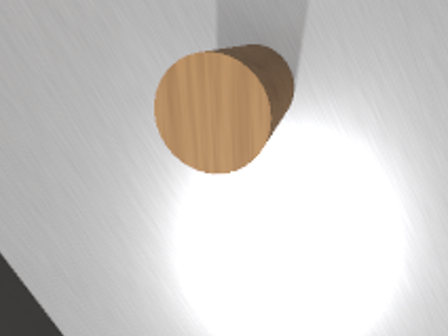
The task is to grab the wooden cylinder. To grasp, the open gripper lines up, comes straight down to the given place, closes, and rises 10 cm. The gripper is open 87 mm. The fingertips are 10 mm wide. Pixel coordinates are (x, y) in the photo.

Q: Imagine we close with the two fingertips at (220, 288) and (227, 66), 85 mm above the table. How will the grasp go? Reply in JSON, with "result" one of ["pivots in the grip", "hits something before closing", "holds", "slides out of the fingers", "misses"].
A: {"result": "hits something before closing"}
